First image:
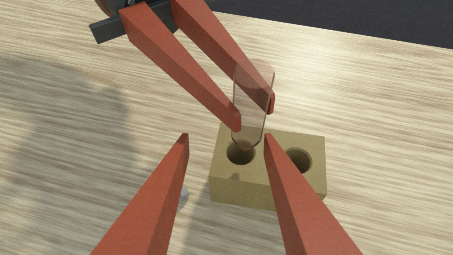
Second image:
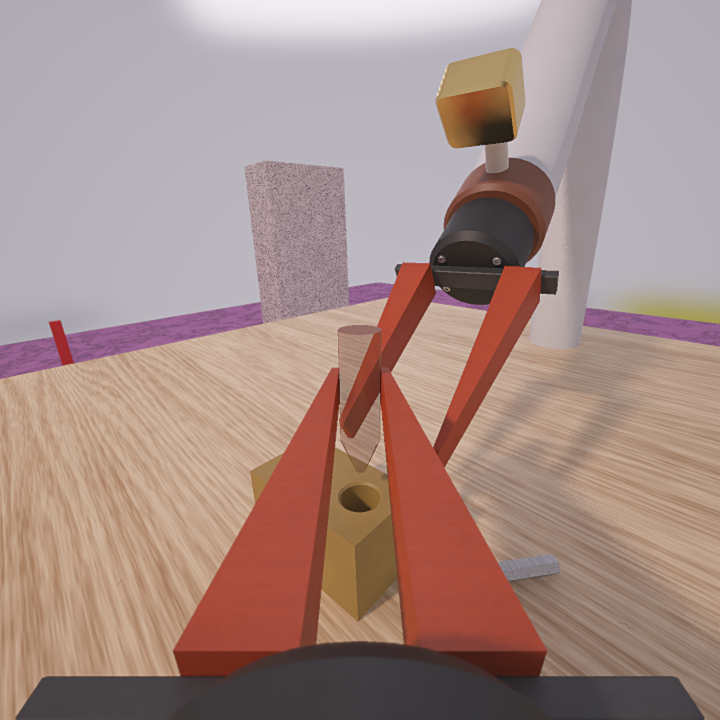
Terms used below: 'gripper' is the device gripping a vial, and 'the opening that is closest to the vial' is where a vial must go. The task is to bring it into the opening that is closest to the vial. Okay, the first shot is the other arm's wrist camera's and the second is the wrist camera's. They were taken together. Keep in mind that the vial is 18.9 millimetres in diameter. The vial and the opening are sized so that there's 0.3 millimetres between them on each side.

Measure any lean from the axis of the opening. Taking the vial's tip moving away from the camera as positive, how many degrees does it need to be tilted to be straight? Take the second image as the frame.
2°
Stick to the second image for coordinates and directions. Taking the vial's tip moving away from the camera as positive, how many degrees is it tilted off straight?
-2°
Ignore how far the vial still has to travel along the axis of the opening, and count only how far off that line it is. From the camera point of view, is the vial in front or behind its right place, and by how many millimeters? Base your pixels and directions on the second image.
Behind, 4.7 mm
